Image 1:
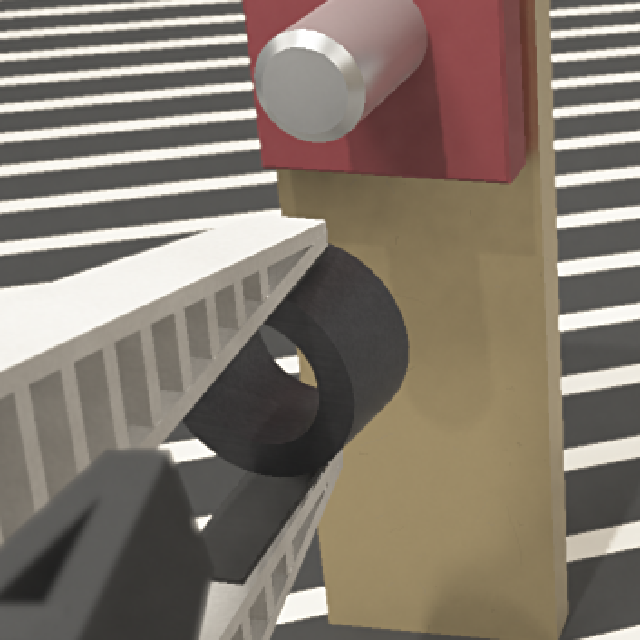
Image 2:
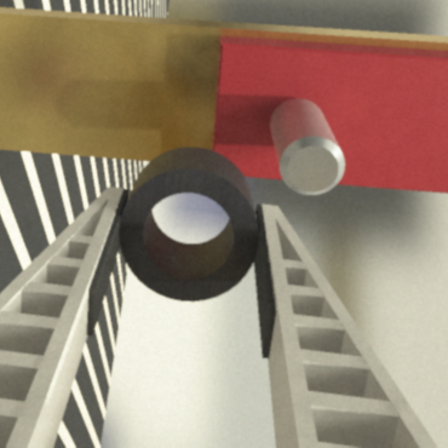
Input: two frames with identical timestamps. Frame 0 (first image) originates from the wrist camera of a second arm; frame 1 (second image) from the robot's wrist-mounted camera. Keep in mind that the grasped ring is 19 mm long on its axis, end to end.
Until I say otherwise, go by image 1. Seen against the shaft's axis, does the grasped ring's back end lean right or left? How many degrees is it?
Left, 8°

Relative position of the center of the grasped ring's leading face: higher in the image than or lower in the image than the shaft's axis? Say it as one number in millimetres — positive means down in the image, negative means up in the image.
31.9
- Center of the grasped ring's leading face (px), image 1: (317, 330)
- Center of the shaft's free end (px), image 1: (305, 90)
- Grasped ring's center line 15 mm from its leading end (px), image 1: (267, 372)
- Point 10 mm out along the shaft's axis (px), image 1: (280, 110)
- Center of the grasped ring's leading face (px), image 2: (191, 206)
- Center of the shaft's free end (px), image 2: (313, 169)
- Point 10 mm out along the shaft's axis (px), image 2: (318, 185)
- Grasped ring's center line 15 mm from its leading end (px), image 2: (188, 230)
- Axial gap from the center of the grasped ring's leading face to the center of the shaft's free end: 17.4 mm
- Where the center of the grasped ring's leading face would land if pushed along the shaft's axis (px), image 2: (194, 175)
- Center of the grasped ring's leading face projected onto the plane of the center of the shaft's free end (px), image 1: (354, 285)
